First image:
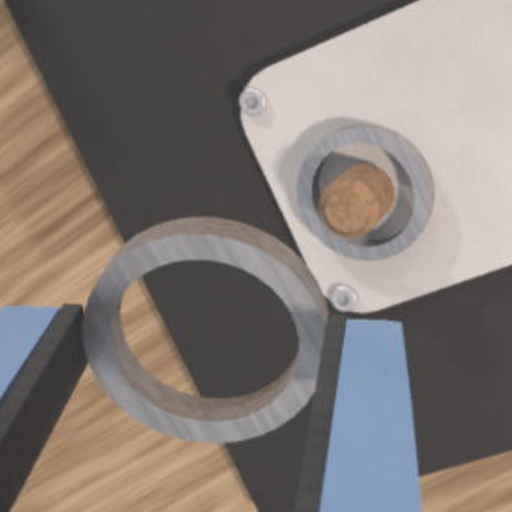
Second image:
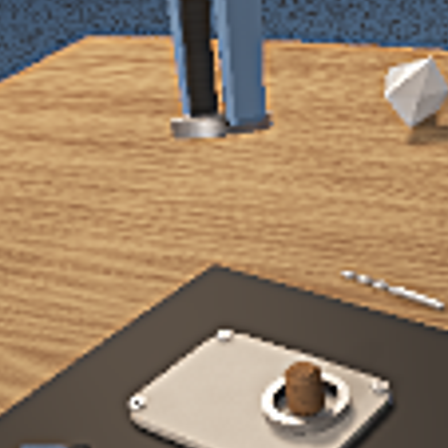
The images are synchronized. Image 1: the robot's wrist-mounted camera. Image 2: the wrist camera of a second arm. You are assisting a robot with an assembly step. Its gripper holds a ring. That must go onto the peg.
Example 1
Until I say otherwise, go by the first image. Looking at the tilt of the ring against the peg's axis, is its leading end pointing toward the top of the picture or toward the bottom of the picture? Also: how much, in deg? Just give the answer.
8° up
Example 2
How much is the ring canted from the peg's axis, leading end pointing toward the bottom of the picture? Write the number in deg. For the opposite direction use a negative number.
-8
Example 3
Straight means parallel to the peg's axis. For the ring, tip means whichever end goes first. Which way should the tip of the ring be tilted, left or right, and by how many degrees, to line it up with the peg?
Right, 13 degrees
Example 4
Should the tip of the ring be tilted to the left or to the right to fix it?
The tip should be tilted to the right.
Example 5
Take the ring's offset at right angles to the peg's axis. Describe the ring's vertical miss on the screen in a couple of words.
Too far up
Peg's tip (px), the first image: (345, 211)
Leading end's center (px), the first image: (212, 322)
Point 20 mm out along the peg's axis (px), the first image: (313, 242)
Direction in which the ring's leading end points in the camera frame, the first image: [0.00, -0.40, 0.92]
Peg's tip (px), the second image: (301, 368)
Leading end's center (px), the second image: (222, 132)
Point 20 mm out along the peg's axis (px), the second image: (294, 317)
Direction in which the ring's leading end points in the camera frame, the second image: [0.06, 0.95, 0.32]
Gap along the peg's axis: 84.0 mm
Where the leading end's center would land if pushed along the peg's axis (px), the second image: (258, 368)
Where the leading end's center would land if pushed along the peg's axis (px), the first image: (390, 160)
